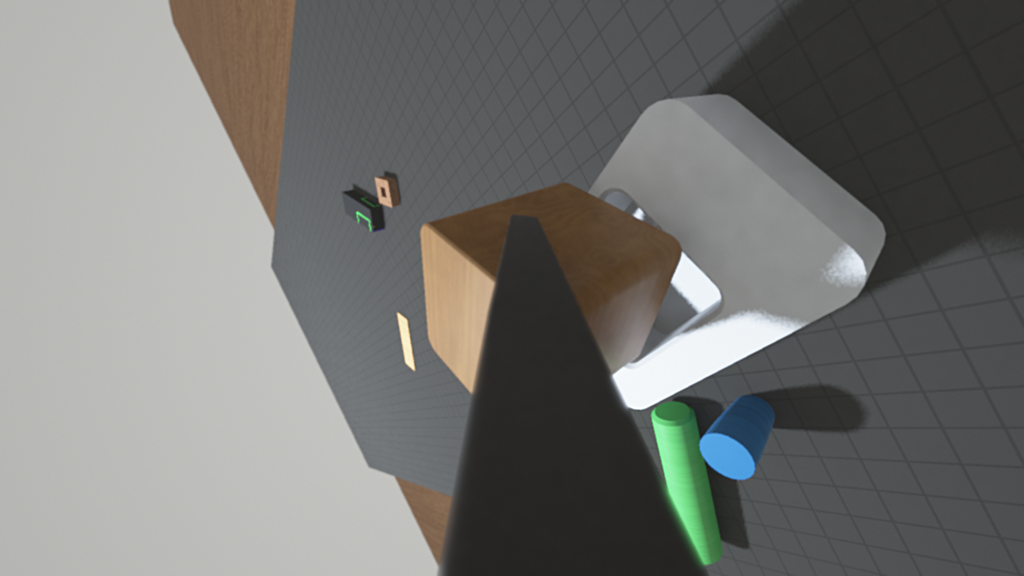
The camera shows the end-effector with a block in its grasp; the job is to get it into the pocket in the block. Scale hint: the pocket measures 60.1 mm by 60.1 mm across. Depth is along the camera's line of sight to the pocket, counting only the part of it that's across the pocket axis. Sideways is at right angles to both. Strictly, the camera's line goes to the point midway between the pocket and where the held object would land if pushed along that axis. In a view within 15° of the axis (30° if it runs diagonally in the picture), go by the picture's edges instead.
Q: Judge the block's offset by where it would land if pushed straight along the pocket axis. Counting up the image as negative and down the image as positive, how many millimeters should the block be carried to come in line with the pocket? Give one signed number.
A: +10.1 mm
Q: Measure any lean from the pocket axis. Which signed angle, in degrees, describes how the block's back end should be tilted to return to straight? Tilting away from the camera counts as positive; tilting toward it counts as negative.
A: -4°
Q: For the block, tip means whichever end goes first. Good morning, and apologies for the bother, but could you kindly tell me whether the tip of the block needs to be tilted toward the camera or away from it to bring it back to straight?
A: Away
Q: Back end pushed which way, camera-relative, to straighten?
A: Toward the camera.
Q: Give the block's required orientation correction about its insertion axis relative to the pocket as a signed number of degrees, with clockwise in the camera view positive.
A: 21°
